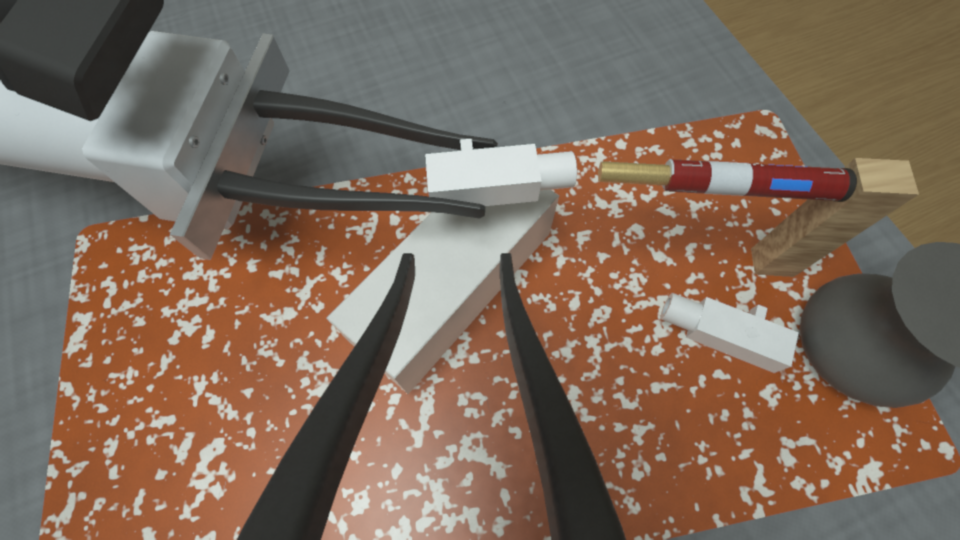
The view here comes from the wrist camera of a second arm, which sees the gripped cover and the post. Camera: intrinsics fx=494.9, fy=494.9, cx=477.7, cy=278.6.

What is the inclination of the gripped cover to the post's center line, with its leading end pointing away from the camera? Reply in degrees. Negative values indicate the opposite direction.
6
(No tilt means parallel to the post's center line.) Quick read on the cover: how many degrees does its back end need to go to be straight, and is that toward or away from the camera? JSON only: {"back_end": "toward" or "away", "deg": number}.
{"back_end": "away", "deg": 6}
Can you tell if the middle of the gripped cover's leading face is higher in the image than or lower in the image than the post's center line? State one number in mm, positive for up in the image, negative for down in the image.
0.3
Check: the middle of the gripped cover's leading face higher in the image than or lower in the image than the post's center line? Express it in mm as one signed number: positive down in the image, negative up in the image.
-0.3
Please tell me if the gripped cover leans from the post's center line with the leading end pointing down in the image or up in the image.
Up
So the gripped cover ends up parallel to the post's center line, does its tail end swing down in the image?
No
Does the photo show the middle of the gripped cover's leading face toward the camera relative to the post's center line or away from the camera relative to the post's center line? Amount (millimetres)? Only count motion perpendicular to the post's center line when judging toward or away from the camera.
Unclear from this view: somewhere between 2.0 mm toward and 8.0 mm away. I'd look again from closer, or from another side.
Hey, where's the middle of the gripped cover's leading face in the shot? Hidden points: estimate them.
x=572, y=169
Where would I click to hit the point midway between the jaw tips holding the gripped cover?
x=491, y=178
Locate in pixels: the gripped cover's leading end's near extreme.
x=576, y=169
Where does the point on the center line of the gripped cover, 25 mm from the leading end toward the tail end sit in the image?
x=517, y=174
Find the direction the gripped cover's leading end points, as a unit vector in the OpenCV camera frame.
[0.99, -0.10, 0.02]
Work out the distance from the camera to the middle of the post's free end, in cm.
23.0 cm
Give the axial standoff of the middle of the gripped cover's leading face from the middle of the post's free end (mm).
11.7
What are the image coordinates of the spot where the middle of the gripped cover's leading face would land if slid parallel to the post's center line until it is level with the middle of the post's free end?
x=599, y=170
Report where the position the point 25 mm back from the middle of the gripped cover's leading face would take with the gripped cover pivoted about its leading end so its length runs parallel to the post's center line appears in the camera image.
x=516, y=166
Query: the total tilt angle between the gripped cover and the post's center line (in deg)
10
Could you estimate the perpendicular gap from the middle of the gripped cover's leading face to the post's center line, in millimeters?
2.2
